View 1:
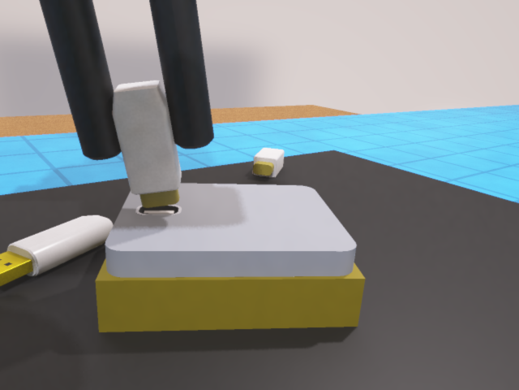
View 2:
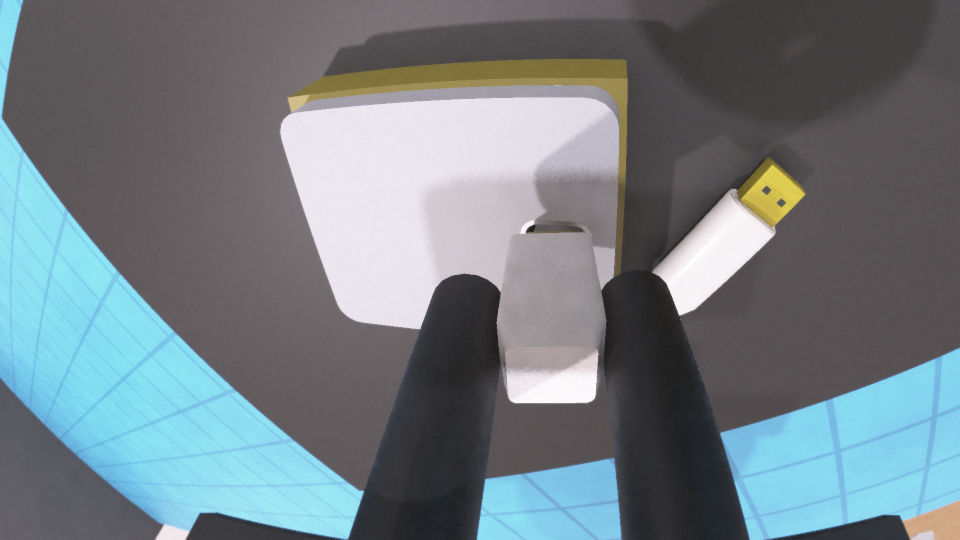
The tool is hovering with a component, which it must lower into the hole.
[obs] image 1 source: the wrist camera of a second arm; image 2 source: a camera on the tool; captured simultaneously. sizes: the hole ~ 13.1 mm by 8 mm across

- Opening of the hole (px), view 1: x=159, y=209
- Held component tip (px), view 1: x=161, y=201
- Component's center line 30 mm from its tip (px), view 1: x=143, y=115
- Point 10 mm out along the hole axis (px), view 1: x=158, y=181
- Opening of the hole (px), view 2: x=556, y=241
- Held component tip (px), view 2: x=550, y=247
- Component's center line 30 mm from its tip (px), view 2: x=551, y=337
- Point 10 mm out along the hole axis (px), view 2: x=549, y=270
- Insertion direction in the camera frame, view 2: [0.25, -0.61, 0.75]
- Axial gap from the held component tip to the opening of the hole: 3 mm
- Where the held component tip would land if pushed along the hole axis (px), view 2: x=552, y=238
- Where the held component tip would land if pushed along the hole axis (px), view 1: x=161, y=210
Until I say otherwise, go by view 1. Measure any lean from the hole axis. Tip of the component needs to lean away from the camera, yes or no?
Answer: No
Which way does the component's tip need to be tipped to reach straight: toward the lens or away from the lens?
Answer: Toward the lens, by 7°.
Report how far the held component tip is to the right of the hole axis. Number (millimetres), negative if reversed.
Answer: 1
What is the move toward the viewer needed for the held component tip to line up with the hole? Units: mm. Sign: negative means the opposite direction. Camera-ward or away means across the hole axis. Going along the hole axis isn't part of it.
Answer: -1
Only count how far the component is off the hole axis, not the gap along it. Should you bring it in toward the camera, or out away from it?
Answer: Out away from it
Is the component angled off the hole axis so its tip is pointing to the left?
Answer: No
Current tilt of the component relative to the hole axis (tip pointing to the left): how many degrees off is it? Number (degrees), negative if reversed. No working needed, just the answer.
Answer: -10
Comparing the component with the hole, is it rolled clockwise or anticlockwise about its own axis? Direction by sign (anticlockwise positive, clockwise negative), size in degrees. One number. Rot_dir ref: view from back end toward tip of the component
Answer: 0
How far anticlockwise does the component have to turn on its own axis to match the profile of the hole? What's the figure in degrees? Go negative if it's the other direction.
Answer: 0
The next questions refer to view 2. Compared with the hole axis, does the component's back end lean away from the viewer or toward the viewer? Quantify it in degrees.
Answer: Toward, 9°
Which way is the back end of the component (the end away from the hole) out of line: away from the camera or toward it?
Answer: Toward it
